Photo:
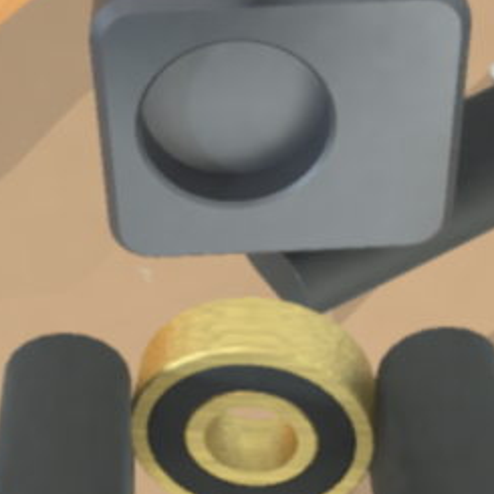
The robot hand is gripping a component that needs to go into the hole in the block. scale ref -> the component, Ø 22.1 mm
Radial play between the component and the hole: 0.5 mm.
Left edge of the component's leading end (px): (139, 386)
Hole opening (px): (235, 128)

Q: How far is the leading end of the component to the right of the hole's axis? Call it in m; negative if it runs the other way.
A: 0.0000

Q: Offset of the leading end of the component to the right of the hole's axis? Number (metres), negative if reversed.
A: 0.0000
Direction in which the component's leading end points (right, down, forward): [0.10, -0.61, 0.79]
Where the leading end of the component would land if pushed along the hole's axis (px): (235, 127)
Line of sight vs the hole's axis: 34°

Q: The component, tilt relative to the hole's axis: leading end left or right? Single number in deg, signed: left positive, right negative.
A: -7
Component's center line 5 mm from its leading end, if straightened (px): (259, 428)
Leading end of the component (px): (256, 388)
